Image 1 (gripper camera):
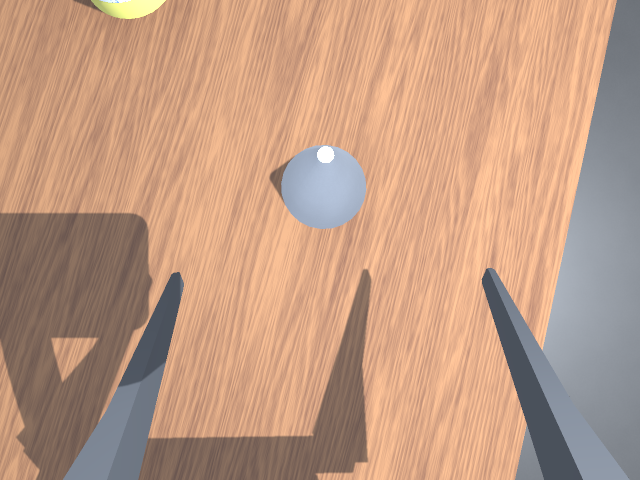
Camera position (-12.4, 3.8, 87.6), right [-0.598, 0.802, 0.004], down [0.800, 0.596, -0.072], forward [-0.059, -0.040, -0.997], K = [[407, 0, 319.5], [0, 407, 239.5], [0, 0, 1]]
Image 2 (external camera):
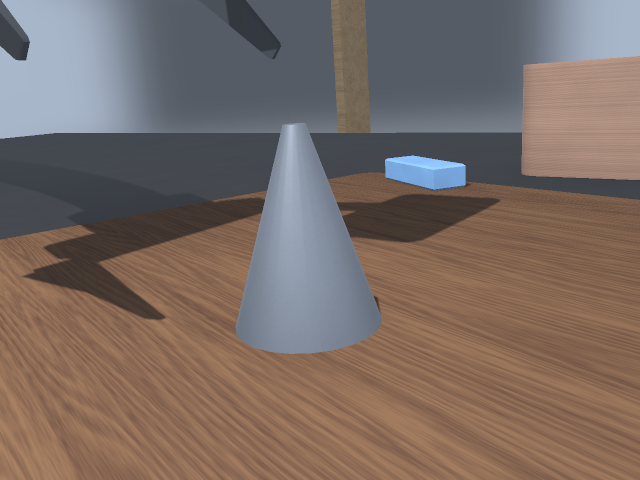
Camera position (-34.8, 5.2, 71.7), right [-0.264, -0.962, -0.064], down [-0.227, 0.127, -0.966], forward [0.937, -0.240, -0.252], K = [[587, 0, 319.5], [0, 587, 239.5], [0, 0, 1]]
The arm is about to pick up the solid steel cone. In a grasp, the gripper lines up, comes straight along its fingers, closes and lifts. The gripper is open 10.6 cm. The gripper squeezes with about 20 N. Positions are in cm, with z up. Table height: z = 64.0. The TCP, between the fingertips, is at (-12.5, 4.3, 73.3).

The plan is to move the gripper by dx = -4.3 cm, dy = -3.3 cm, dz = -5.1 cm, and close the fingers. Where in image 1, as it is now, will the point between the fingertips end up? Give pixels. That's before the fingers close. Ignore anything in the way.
(327, 161)

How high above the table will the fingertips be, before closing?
4.2 cm

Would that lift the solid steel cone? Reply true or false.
true
